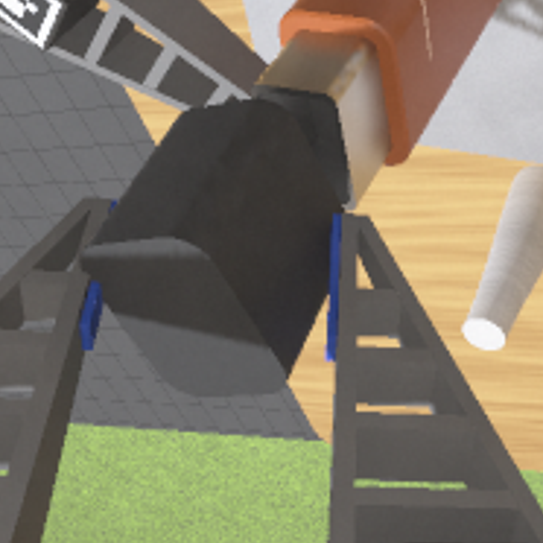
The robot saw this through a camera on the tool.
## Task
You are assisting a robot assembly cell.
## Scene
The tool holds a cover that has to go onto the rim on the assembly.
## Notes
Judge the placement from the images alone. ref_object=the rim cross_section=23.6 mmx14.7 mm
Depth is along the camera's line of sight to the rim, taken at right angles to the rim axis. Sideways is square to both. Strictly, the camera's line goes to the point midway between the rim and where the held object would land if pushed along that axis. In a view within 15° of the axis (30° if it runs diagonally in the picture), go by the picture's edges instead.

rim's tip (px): [304, 150]
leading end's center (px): [267, 181]
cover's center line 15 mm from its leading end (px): [228, 248]
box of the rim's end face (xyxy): [247, 82, 358, 214]
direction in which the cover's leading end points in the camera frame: [0.24, -0.67, 0.70]
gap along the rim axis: 8.8 mm
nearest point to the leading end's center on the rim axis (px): [280, 185]
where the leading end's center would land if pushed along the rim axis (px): [292, 146]
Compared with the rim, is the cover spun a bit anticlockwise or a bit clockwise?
anticlockwise
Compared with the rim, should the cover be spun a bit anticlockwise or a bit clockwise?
clockwise
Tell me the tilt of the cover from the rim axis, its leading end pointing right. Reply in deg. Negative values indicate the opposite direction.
-4
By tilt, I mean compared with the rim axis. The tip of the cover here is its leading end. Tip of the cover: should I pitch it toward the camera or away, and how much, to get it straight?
Toward, 3°
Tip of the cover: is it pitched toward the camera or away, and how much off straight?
Away, 3°
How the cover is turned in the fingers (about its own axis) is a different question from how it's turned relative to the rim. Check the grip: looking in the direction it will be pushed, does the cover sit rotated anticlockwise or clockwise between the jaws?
It sits rotated anticlockwise between the jaws.
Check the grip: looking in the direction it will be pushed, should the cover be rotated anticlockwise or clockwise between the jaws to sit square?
It should be rotated clockwise between the jaws.
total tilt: 5 deg
